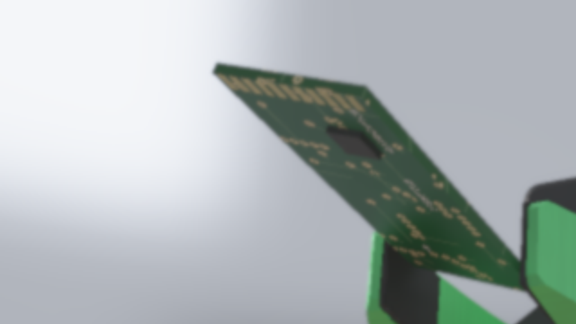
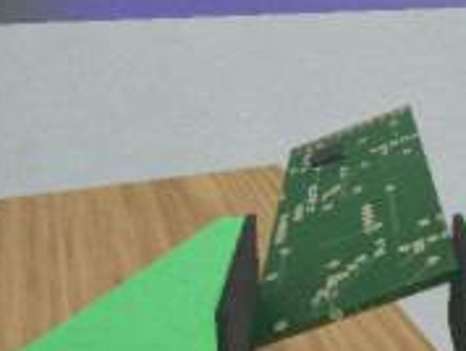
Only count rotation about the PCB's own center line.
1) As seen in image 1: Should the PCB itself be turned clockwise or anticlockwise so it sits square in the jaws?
Anticlockwise
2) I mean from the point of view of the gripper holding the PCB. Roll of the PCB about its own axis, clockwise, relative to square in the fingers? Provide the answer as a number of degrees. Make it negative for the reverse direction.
-21
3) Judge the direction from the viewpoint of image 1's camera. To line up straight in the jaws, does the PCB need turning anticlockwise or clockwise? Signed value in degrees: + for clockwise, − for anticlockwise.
-21
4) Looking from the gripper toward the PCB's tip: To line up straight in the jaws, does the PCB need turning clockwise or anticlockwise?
Clockwise
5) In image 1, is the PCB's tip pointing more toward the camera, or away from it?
Toward
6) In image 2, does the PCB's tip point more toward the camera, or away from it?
Away
